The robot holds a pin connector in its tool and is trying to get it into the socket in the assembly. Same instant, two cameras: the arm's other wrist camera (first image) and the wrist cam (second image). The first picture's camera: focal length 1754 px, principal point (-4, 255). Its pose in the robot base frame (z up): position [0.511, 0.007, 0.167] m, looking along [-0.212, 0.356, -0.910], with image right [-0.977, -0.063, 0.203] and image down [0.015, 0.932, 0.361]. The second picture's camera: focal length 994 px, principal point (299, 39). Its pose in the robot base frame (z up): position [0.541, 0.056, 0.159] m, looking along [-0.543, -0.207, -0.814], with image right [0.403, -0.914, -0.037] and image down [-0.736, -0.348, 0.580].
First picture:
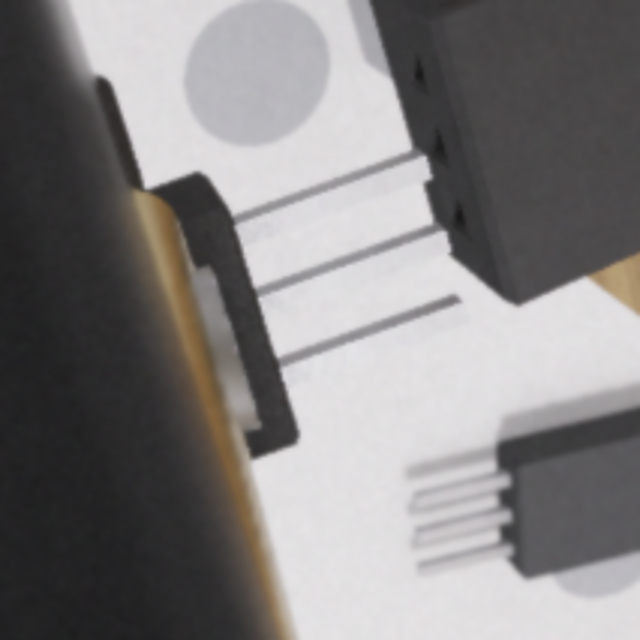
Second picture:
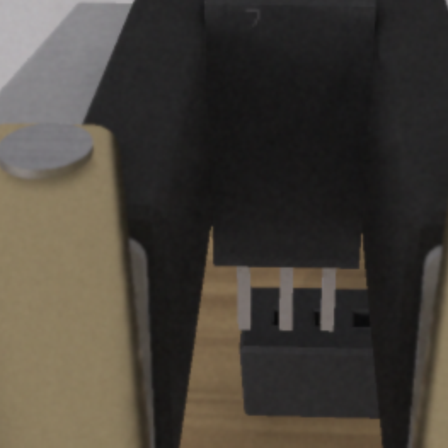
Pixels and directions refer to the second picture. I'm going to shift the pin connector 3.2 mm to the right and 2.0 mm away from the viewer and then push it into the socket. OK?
Not yet. Swing the pin connector's rear end 5° toward the viewer, pivoting on its tip. Then make that move, and guide it straight in.

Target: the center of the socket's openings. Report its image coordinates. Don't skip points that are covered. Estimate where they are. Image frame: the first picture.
(435, 143)

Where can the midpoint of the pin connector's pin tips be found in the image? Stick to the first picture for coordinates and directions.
(443, 236)

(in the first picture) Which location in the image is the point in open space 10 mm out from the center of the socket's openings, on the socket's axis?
(220, 238)

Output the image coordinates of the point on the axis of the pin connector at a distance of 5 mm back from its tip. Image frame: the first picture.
(331, 277)

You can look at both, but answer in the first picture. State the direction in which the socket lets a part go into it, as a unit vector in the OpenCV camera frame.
[0.91, -0.40, 0.04]

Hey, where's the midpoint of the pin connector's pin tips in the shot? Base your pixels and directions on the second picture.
(285, 325)

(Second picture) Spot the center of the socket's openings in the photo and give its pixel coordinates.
(322, 317)

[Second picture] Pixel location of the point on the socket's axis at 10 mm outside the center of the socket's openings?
(322, 237)

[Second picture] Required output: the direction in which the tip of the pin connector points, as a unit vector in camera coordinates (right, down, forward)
[-0.02, 0.86, 0.50]

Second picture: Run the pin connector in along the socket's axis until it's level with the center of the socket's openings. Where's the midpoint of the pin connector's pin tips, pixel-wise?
(286, 336)

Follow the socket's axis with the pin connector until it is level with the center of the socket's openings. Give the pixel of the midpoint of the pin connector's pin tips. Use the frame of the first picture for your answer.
(475, 222)

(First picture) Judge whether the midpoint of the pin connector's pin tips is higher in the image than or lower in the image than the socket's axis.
lower

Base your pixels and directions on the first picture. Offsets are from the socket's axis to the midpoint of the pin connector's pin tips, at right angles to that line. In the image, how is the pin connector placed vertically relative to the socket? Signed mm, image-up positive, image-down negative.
-3.7 mm

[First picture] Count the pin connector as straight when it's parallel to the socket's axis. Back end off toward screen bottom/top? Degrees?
Toward screen top, 4°

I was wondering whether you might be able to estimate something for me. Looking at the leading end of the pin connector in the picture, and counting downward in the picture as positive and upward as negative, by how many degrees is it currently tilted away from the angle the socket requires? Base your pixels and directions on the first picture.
+4°
